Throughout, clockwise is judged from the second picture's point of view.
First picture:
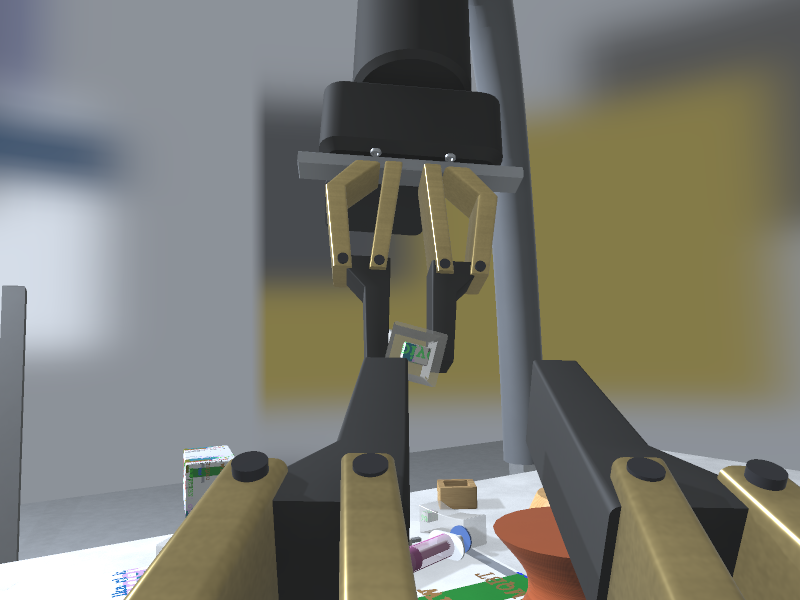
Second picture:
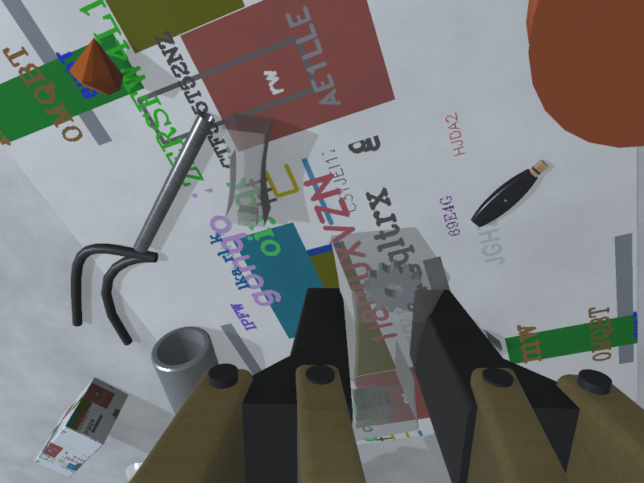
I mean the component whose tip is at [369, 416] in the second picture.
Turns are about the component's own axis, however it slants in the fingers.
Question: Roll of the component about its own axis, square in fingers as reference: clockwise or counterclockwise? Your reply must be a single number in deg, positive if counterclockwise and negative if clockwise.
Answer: 12

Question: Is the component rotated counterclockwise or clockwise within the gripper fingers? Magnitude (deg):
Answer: counterclockwise, 12°

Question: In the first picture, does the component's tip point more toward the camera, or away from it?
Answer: toward
